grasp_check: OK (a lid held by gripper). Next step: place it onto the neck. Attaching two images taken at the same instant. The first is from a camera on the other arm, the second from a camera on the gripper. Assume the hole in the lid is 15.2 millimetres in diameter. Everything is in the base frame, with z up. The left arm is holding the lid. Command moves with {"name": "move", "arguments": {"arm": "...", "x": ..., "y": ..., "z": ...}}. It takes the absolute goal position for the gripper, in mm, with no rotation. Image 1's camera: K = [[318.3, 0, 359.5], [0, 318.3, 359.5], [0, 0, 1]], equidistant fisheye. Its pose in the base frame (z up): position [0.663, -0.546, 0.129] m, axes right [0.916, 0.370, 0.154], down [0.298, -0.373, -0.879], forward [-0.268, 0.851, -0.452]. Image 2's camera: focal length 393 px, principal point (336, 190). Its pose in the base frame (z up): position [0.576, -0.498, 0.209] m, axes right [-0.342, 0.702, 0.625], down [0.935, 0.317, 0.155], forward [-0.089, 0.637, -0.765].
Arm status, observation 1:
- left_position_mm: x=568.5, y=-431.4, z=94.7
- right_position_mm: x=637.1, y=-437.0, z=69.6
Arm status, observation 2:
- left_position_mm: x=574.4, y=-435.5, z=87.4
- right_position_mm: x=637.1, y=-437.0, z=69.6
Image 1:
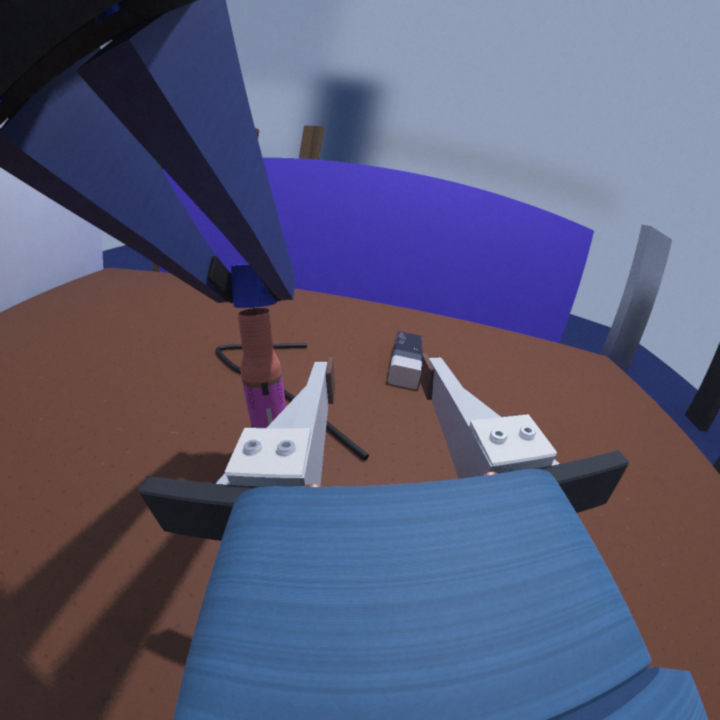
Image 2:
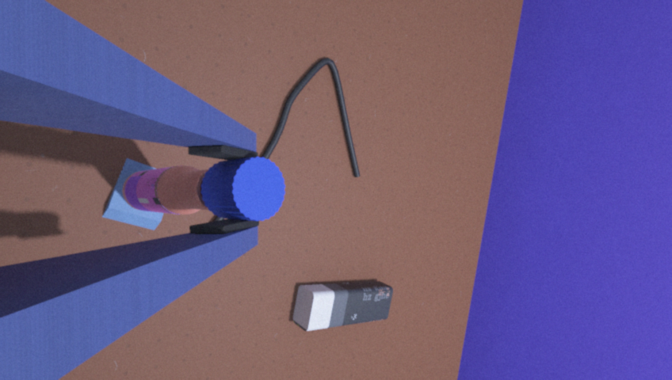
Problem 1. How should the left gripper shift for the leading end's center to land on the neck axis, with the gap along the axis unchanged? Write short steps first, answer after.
Now at x=574.4, y=-435.5, z=87.4
Move by x=0.9, y=-2.7, z=0.2
x: 574.4 + 0.9 = 575.3
y: -435.5 - 2.7 = -438.2
z: 87.4 + 0.2 = 87.6
Answer: {"name": "move", "arguments": {"arm": "left", "x": 575.3, "y": -438.2, "z": 87.6}}
